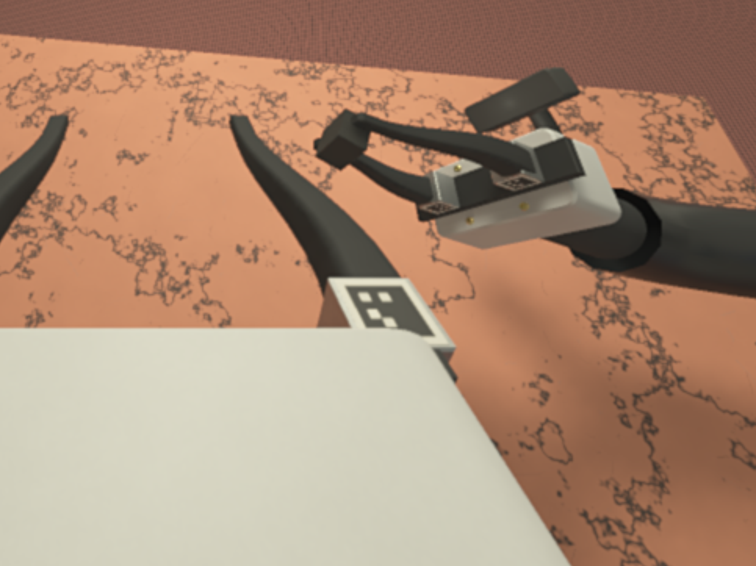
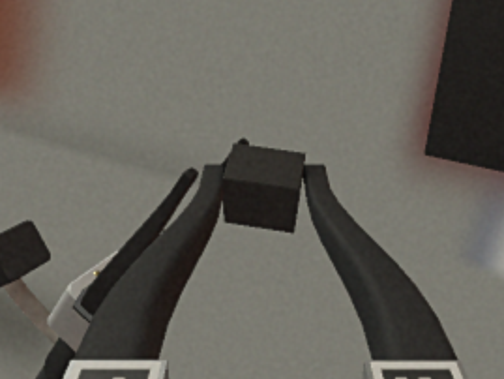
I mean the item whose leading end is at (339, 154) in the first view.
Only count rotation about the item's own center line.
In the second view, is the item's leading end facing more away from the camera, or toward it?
away
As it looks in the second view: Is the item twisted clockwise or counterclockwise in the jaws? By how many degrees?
clockwise, 10°
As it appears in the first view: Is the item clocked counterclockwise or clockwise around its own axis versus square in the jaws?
counterclockwise
